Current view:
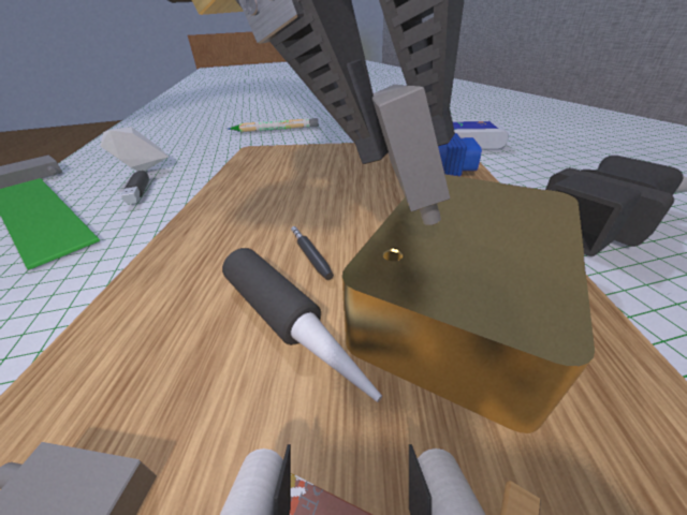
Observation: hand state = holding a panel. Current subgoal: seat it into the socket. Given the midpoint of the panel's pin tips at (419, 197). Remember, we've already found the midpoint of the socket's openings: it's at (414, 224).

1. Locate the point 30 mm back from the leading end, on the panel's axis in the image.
(395, 114)
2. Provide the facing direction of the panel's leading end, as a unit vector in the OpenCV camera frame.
[0.37, 0.82, 0.44]
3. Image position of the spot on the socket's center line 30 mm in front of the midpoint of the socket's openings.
(423, 143)
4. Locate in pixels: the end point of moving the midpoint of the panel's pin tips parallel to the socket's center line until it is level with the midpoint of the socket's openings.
(416, 219)
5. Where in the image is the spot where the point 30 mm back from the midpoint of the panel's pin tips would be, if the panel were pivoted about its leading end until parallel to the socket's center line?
(430, 109)
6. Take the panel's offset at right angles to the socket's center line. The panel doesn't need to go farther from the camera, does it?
No, it doesn't.
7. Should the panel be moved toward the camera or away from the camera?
toward the camera
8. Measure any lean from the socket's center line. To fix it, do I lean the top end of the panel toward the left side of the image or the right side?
Right side
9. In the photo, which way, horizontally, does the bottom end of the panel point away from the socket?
Right
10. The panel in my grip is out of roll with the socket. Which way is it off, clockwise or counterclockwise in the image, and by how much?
Counterclockwise, by 29°.
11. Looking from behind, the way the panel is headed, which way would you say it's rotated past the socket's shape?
Counterclockwise.
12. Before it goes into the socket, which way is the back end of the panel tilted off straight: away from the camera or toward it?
The back end is tilted 2° away from the camera.
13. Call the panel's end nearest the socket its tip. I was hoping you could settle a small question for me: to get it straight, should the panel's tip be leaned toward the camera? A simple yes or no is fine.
No
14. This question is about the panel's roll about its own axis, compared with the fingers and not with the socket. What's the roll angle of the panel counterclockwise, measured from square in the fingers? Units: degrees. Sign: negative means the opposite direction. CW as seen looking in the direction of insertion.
+29
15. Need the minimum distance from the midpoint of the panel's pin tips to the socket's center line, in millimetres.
3.5 mm
